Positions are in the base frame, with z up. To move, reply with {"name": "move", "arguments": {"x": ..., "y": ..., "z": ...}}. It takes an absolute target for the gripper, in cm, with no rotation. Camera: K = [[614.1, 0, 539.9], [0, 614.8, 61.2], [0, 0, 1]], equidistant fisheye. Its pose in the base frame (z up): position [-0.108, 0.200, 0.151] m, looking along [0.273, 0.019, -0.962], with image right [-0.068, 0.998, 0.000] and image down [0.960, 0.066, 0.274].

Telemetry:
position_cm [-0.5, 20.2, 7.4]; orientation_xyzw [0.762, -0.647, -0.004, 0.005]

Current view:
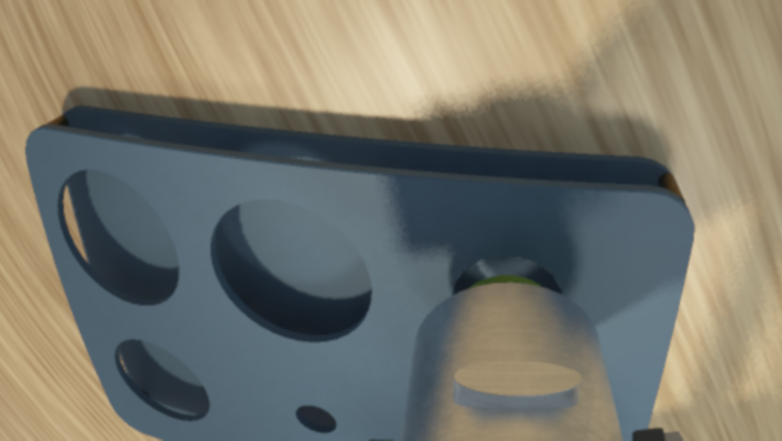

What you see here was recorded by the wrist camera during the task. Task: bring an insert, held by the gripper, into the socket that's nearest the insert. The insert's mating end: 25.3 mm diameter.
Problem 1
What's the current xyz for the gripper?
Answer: [-0.5, 20.2, 7.4]
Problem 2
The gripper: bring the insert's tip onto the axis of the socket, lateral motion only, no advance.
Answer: {"name": "move", "arguments": {"x": -0.5, "y": 20.2, "z": 7.4}}
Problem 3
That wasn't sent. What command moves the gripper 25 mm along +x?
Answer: {"name": "move", "arguments": {"x": 2.0, "y": 20.2, "z": 7.4}}
